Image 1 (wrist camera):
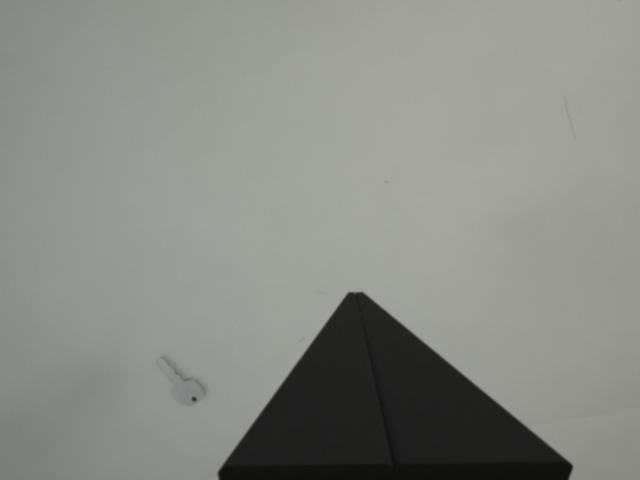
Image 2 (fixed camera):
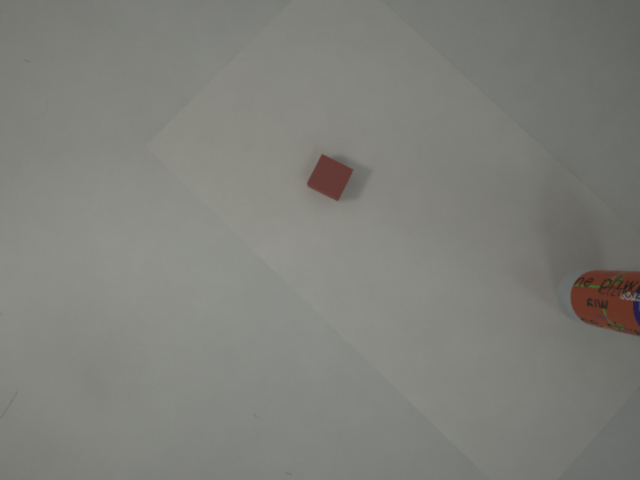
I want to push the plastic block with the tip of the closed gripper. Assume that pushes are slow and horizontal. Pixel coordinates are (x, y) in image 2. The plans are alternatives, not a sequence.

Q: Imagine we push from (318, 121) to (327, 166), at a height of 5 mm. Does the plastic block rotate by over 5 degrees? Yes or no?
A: Yes

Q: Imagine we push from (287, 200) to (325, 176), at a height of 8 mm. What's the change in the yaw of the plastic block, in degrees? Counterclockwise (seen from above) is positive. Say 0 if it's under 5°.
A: -33

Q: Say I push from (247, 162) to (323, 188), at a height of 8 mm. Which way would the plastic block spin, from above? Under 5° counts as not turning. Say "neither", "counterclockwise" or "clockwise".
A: counterclockwise

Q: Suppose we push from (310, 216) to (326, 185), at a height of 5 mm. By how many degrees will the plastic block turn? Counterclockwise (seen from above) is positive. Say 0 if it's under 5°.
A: 0

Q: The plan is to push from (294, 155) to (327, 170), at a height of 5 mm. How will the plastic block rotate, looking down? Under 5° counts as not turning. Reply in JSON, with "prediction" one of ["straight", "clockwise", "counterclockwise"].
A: {"prediction": "clockwise"}

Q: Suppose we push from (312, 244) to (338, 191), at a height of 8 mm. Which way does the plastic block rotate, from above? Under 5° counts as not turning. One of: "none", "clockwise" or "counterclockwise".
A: counterclockwise

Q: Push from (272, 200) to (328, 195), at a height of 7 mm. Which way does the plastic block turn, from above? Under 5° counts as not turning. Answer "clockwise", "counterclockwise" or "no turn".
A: counterclockwise

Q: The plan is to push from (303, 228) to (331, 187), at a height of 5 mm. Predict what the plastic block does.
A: It slides, and turns counterclockwise by about 30° (seen from above).

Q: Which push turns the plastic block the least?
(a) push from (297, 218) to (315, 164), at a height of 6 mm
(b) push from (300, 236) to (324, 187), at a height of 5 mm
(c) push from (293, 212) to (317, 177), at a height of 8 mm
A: (b)
